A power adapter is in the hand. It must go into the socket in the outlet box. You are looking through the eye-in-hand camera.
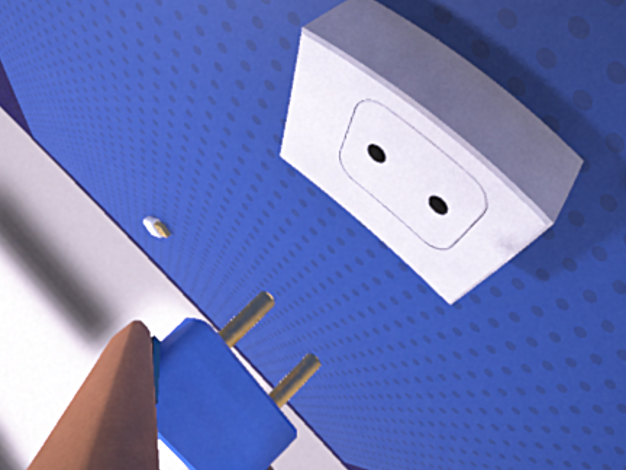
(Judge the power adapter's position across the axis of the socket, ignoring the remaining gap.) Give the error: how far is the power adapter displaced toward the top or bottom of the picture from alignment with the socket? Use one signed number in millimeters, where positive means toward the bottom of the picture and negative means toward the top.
+4 mm
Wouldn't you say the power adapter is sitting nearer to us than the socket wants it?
No
